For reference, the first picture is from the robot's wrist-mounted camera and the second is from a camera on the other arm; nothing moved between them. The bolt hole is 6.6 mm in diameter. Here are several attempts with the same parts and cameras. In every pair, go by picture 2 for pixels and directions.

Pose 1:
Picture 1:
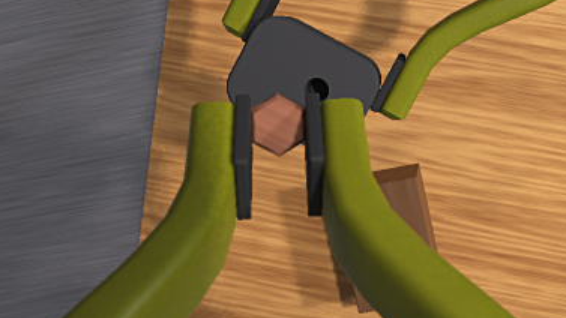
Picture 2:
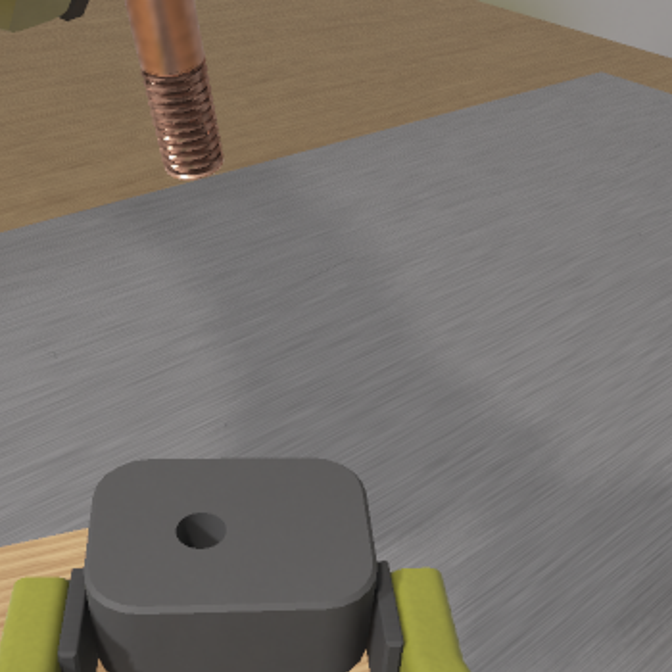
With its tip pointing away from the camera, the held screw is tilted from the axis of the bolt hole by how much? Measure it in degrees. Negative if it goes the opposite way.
+5.1
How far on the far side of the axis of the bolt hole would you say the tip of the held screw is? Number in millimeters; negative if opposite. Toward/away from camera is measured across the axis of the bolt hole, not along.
+1.0
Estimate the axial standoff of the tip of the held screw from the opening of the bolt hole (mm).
50.1 mm

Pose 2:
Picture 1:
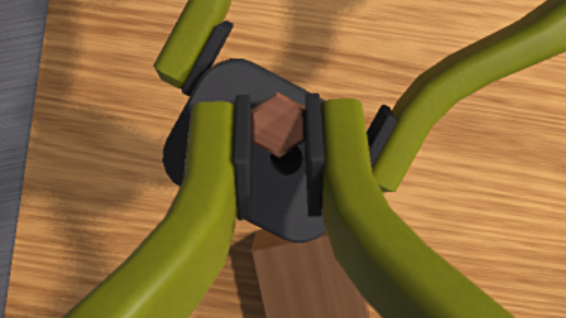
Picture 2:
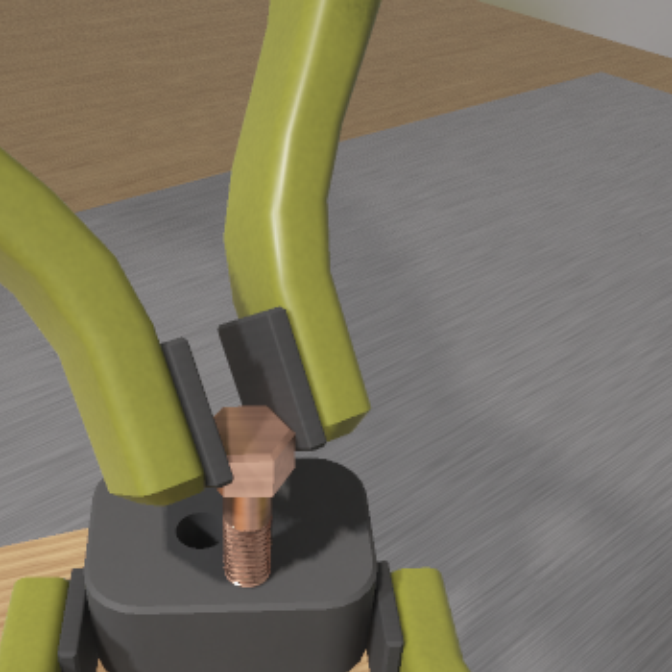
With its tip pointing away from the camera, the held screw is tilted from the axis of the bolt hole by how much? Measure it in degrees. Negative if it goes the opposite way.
0.0
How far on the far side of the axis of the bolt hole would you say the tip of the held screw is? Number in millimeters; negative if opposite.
-7.5
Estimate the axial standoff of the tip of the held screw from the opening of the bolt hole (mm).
0.1 mm

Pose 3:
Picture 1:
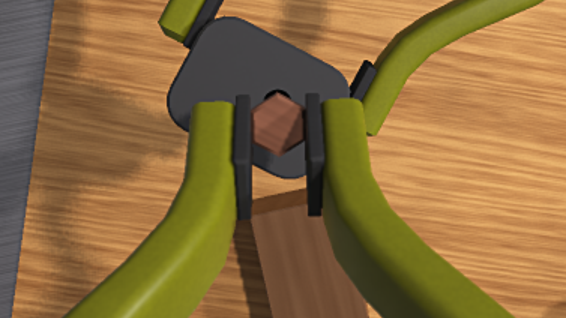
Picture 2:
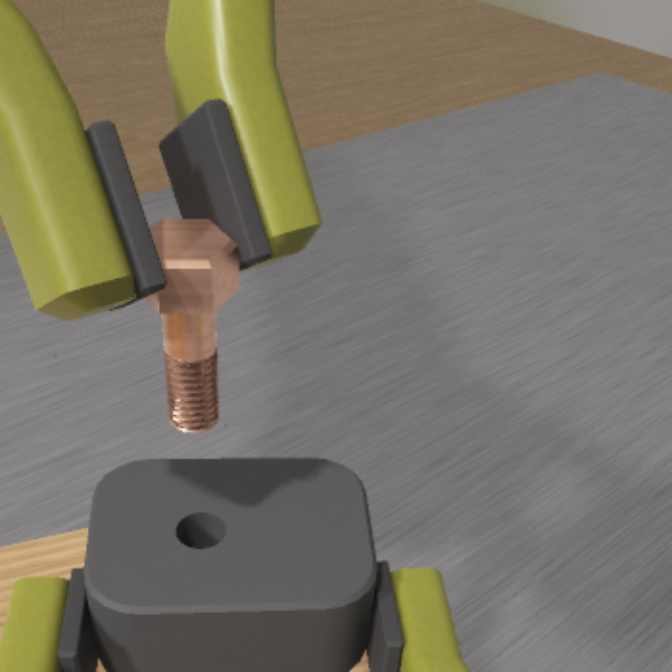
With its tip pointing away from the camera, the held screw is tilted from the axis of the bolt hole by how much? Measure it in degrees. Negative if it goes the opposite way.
0.0
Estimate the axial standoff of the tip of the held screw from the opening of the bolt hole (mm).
19.2 mm

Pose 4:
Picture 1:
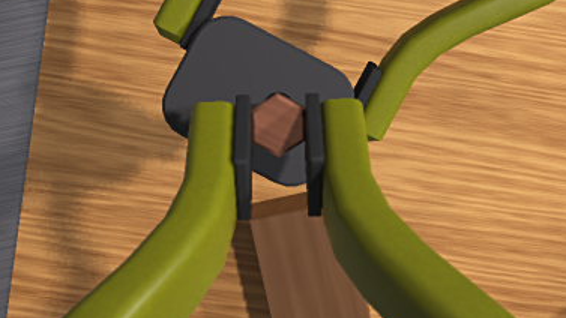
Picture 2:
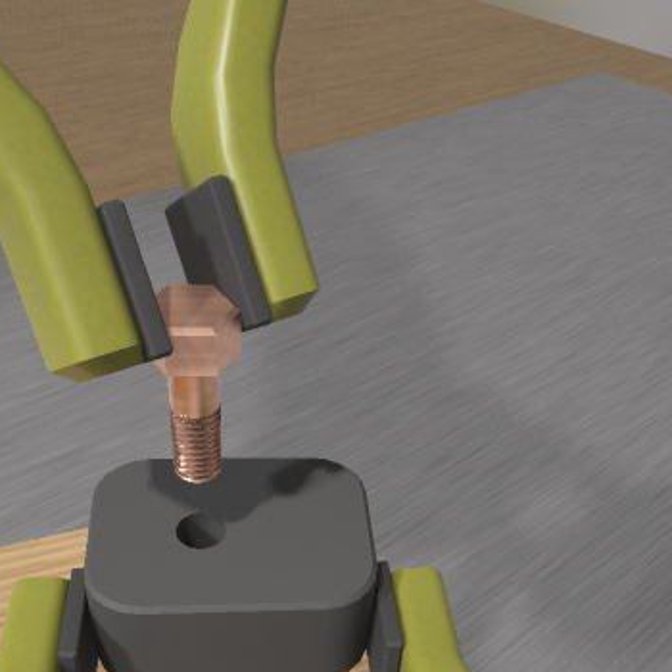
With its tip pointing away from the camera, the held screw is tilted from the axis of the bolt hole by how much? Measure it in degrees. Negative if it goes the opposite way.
0.0
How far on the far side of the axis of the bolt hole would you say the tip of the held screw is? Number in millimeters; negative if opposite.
0.0
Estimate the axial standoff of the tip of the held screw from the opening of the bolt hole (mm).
11.3 mm

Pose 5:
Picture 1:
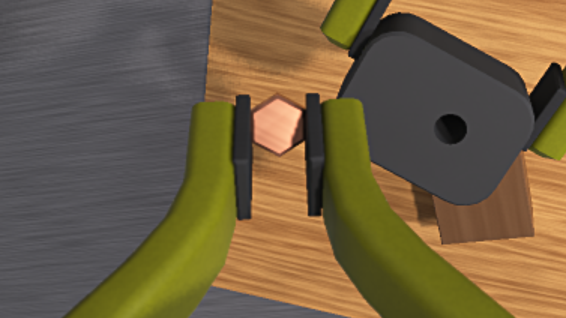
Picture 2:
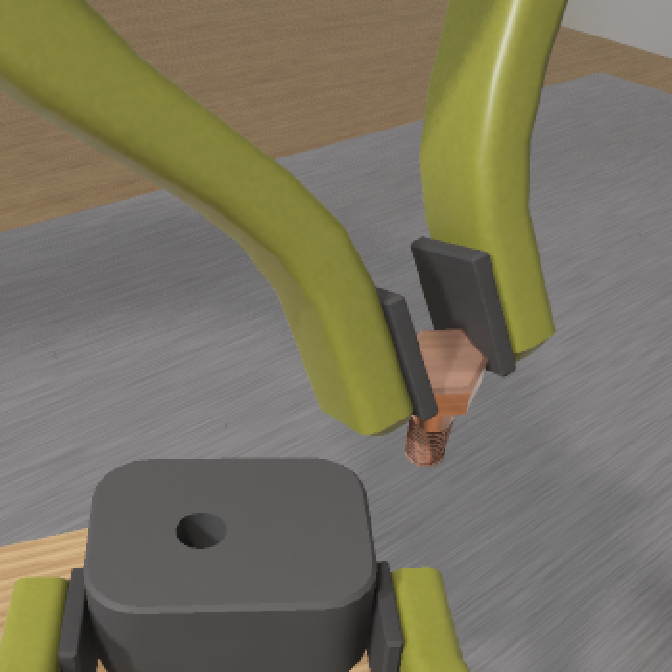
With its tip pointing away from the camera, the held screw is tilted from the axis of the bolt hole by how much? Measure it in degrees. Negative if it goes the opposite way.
+20.2
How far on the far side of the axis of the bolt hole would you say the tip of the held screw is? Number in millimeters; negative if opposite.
+17.6
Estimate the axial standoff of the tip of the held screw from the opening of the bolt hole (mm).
1.5 mm
